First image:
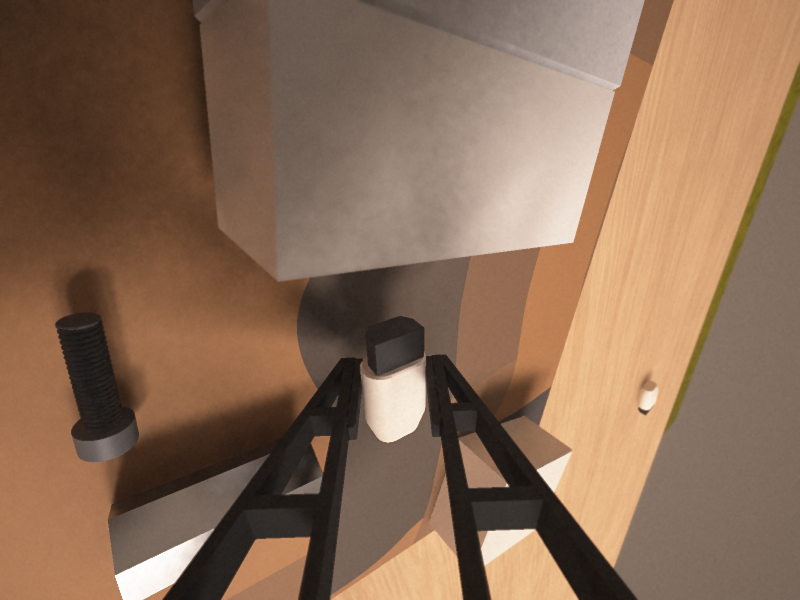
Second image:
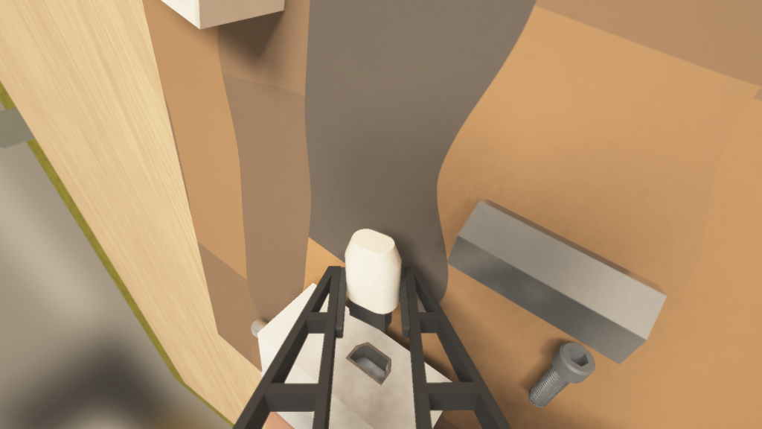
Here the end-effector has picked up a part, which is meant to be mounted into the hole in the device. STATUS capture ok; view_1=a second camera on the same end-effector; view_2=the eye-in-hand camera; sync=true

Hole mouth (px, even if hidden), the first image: x=389, y=233
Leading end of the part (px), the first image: x=391, y=327
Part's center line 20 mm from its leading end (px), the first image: x=394, y=394
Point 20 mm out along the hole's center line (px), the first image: x=381, y=325
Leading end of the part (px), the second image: x=372, y=315
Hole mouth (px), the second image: x=371, y=360
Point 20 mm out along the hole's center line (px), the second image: x=379, y=330
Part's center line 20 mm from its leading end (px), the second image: x=372, y=270
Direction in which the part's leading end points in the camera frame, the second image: [-0.02, 0.80, 0.60]
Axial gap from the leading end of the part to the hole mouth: 22 mm
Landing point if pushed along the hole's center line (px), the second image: x=364, y=350
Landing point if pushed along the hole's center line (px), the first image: x=401, y=230

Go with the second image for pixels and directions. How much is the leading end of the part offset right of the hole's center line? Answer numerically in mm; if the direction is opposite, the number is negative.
-3

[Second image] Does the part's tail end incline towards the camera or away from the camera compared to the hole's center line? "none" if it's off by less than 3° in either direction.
Away

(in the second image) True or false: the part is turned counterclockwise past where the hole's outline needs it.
True

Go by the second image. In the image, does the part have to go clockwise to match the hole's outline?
Yes.

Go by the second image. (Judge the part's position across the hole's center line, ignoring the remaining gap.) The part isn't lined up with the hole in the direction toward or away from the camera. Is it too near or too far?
Too far

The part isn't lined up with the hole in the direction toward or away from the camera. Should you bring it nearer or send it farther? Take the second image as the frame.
Nearer

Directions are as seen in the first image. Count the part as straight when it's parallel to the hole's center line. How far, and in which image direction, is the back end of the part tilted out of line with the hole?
7° to the right

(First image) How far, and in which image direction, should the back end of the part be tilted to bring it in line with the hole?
7° to the left
